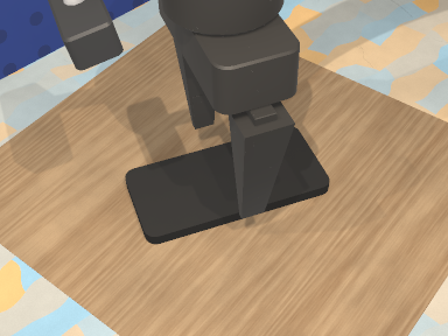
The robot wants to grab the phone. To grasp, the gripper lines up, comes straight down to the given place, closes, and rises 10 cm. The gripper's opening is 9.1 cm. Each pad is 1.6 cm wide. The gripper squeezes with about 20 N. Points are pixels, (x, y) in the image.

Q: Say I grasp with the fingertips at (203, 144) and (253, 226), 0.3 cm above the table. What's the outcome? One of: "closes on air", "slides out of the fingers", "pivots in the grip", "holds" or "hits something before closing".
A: holds
